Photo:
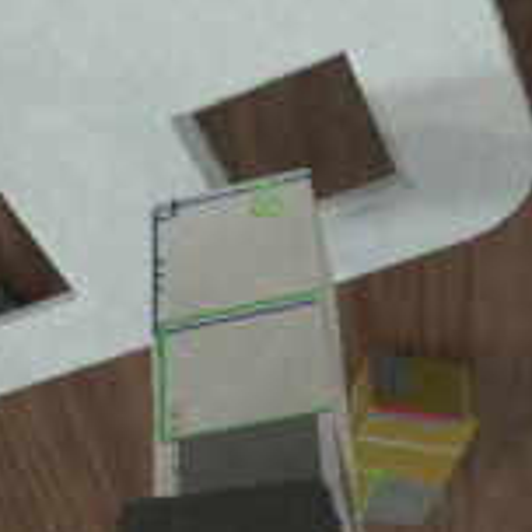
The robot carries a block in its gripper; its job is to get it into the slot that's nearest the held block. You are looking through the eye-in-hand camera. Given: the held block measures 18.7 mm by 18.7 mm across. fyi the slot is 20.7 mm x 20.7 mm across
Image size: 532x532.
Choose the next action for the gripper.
Tilt the block's rear end 3° left, pivoting on its tip. Twist it 11° counterclockwise, as seen from its rear end. Shift the block 6 mm right and 3 mm to the near side. Then push it straight in.

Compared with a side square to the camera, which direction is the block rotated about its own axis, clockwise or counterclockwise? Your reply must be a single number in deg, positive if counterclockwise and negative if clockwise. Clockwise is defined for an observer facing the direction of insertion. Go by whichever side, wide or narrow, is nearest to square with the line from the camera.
10
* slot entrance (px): (296, 158)
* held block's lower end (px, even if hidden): (246, 243)
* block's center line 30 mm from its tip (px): (257, 431)
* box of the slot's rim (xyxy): [185, 60, 402, 243]
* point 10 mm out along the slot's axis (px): (297, 214)
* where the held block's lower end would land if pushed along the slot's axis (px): (246, 178)
